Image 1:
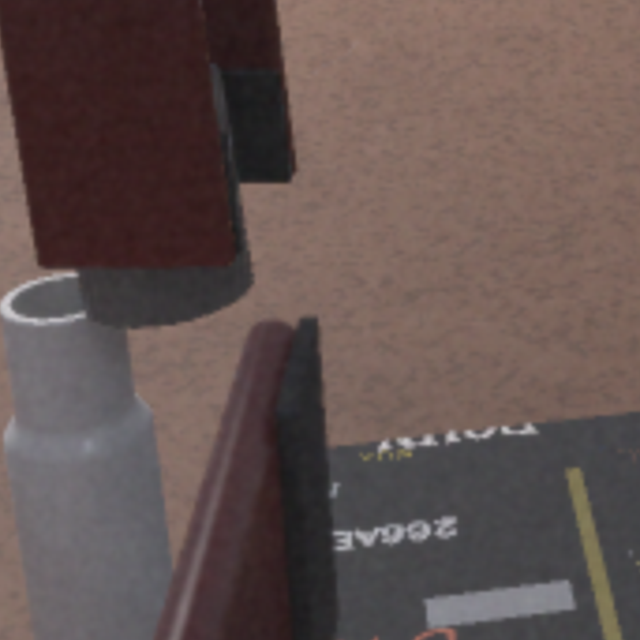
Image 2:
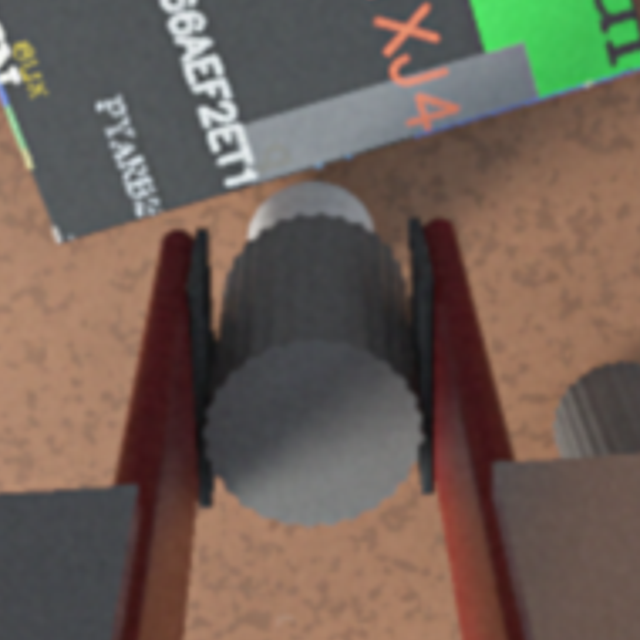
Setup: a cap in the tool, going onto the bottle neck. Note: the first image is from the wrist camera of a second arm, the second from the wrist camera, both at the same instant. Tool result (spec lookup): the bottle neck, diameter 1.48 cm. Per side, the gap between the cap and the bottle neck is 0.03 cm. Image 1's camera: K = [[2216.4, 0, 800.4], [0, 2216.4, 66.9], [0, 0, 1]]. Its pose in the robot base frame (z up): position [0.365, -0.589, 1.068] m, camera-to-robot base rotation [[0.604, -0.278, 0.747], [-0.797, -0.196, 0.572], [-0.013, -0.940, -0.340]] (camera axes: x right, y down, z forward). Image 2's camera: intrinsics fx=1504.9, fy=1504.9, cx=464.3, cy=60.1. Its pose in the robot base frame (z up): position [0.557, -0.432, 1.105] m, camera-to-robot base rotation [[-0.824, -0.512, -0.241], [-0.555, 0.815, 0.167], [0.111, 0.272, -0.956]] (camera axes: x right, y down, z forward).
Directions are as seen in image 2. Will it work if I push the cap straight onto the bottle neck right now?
No. Swing the cap's rear end 4 degrees towards the camera, pivoting on its leading end. Shift the cap 14 mm away from the camera. Then guide it straight on.
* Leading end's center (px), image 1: (169, 293)
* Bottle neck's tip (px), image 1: (60, 297)
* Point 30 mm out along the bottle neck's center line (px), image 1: (29, 73)
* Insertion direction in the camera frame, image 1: [0.01, 0.94, 0.34]
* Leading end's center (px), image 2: (315, 296)
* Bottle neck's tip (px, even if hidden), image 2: (317, 404)
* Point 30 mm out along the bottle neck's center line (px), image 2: (322, 556)
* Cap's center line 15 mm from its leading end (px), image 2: (314, 365)
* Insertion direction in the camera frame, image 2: [-0.11, -0.27, 0.96]
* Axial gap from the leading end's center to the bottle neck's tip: 1 mm
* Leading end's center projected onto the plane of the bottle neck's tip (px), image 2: (315, 293)
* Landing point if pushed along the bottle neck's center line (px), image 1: (170, 299)
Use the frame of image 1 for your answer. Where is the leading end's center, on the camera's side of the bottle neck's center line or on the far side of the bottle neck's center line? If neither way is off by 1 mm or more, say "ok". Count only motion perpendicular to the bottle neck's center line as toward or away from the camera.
Camera's side
